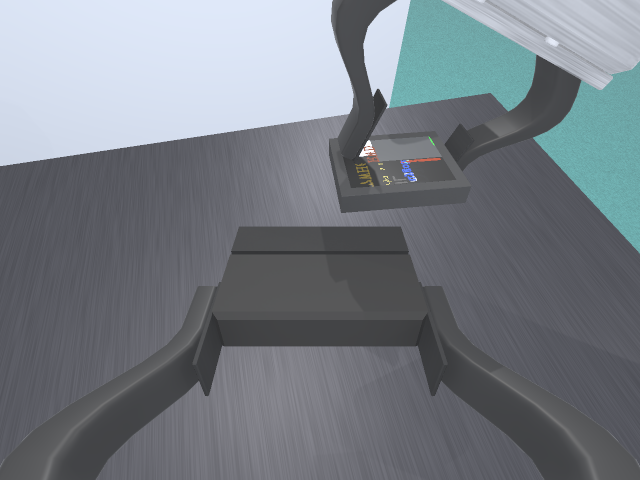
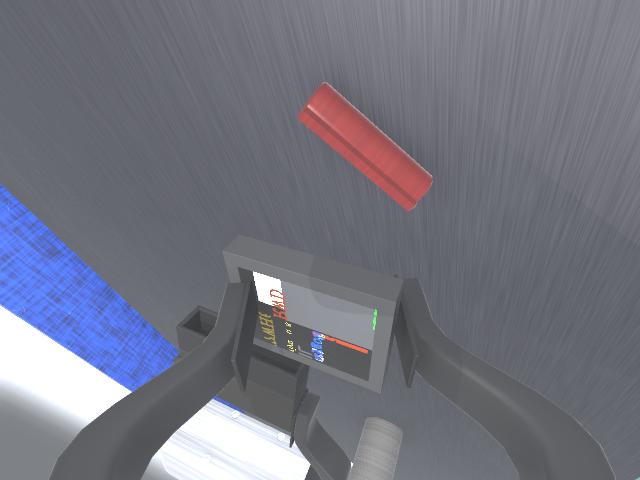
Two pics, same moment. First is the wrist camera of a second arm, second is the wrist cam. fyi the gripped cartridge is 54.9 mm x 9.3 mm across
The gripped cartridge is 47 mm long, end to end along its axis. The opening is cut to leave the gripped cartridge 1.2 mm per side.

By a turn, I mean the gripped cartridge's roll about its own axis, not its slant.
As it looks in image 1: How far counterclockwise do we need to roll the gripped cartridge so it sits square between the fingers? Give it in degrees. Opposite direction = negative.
-25
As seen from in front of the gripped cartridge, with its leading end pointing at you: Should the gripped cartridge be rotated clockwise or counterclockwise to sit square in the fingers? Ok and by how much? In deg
25° clockwise
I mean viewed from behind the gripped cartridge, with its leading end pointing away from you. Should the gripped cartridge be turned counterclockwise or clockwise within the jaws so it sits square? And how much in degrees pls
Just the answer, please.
25° counterclockwise
